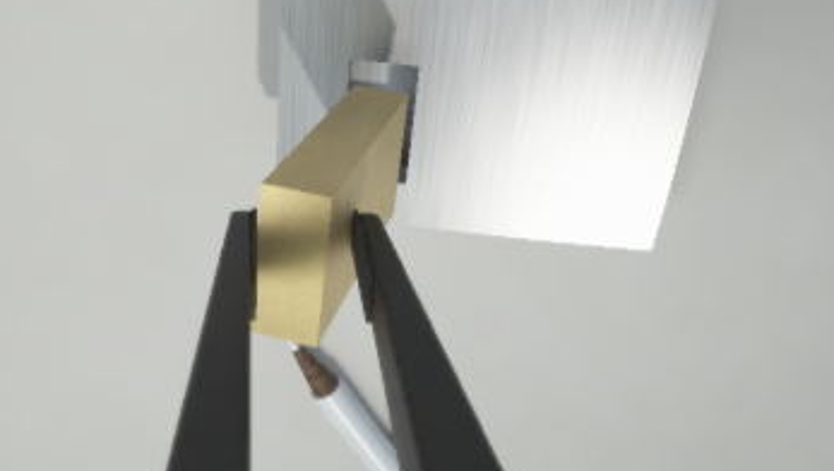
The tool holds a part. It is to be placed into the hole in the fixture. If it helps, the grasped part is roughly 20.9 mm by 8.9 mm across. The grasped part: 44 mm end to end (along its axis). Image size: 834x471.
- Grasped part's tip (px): (374, 149)
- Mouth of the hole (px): (378, 123)
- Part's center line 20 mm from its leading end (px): (342, 195)
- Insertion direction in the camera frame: [0.15, -0.48, 0.87]
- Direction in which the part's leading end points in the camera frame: [0.31, -0.28, 0.91]
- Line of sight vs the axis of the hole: 30 deg
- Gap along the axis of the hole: 10.3 mm
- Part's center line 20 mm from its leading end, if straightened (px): (362, 221)
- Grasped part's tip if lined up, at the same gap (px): (373, 155)
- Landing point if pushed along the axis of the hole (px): (379, 118)
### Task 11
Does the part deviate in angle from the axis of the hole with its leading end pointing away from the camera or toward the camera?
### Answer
Away
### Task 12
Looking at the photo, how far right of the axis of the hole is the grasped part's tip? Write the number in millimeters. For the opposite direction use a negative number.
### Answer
0.0
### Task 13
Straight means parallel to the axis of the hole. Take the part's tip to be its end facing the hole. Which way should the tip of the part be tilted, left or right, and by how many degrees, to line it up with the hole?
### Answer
Left, 10 degrees
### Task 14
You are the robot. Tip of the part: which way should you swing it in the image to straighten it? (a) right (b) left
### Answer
b
